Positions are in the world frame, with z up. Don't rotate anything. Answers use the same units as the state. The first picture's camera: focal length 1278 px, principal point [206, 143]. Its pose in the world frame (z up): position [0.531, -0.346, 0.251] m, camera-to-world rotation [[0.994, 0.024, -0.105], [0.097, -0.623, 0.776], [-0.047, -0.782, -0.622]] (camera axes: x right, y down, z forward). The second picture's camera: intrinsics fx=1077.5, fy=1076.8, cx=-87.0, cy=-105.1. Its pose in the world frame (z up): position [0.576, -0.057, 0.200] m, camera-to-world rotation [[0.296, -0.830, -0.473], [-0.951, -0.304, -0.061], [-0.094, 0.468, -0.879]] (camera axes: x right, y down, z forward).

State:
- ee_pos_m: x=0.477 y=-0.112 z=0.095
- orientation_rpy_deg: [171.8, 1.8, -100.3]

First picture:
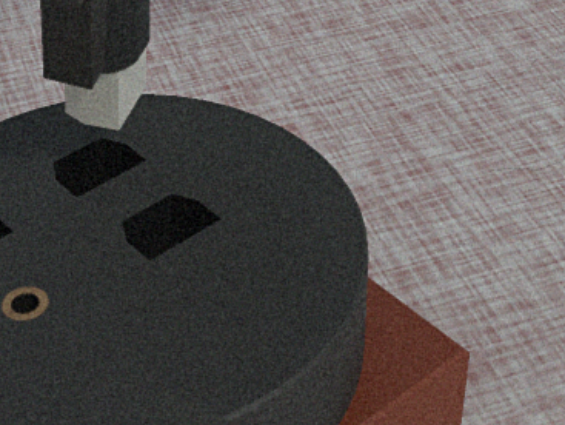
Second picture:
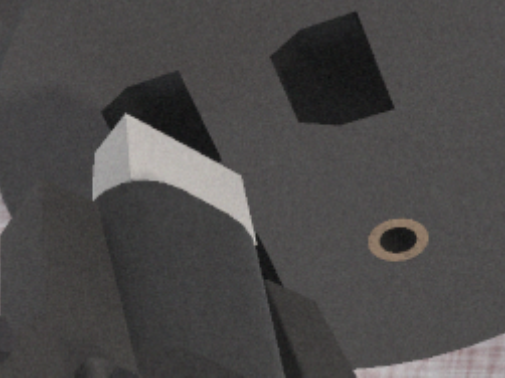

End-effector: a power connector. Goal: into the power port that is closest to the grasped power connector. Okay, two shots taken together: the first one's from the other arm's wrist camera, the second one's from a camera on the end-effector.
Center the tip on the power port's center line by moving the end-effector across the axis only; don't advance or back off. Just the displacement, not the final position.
x=-0.003 y=-0.003 z=0.000
